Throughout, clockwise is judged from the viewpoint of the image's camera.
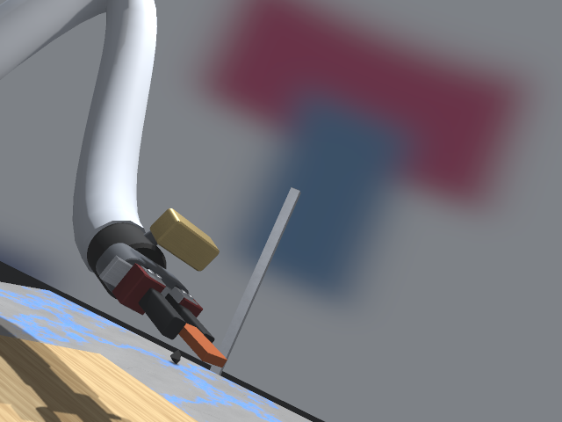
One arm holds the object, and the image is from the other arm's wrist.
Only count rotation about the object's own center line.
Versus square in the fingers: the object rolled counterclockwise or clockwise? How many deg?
5.7 degrees counterclockwise
